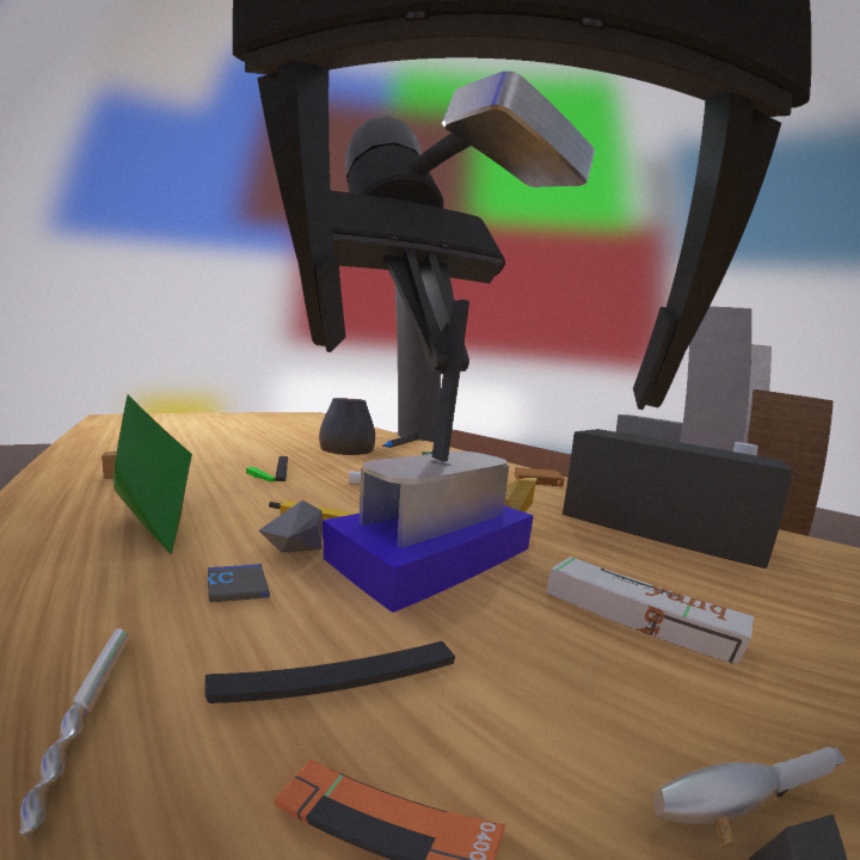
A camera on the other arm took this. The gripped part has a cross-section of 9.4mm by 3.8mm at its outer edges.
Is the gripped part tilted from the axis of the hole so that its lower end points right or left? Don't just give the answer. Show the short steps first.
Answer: Lower end at [439, 459]
50 mm back along its center line: [452, 362]
If it were straight, that would be at [447, 361]
The difference has a component of 5.6 px right
At about 1.99 px/mm, that's 5.6 / 1.99 = 2.8 mm
Its tail end leans asin(2.8 / 50) = 3° that way, so its lower end points left
So: left
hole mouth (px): [441, 463]
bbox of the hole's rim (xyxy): [430, 460, 452, 466]
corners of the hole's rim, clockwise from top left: [430, 461], [437, 460], [452, 465], [445, 466]
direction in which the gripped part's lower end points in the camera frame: [-0.13, 0.99, 0.11]
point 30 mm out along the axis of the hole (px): [446, 403]
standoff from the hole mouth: 0.8 mm
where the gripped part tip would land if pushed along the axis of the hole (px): [439, 460]
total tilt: 3°
